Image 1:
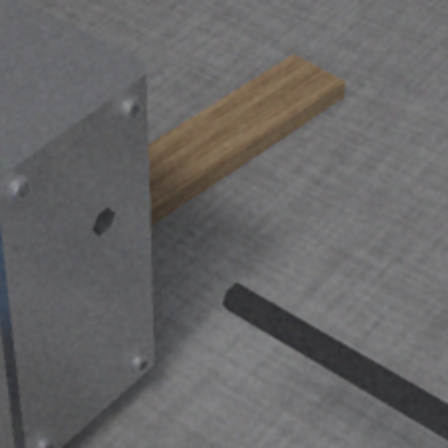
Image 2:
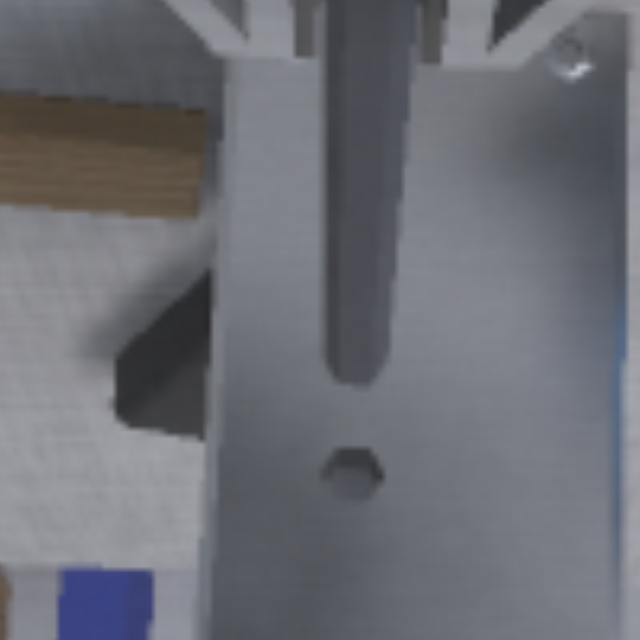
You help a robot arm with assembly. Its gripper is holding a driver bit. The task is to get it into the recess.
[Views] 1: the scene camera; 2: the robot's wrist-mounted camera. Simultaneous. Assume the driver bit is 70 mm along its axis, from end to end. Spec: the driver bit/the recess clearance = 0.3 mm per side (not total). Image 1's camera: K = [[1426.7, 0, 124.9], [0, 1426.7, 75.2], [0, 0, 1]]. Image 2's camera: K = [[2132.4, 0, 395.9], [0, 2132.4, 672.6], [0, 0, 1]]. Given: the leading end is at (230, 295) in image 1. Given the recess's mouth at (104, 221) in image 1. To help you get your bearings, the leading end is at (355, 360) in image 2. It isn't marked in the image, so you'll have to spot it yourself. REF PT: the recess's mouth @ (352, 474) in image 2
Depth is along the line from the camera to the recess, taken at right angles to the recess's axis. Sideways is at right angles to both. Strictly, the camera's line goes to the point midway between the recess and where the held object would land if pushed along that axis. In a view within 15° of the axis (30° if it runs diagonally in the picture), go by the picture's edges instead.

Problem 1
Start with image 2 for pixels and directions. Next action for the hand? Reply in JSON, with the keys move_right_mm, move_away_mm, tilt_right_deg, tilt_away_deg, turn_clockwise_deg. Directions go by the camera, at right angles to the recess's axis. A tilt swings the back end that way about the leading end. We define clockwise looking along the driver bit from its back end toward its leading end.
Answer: {"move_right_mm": 0.1, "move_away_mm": -0.2, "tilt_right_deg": 0, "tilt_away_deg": 0, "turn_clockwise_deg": 0}
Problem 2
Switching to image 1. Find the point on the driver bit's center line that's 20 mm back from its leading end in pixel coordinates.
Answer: (339, 358)
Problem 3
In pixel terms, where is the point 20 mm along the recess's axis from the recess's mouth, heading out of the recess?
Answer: (199, 276)
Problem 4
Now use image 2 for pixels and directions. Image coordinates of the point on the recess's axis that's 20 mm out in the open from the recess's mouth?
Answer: (355, 392)
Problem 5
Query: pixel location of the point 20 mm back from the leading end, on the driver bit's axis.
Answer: (359, 245)
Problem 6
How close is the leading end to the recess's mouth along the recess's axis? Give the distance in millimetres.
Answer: 26 mm
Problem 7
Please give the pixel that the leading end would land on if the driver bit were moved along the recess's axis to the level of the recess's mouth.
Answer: (351, 471)
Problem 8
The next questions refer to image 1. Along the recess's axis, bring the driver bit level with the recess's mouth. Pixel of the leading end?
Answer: (104, 221)
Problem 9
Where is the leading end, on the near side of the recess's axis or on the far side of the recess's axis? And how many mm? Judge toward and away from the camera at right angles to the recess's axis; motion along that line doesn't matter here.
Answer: 0 mm
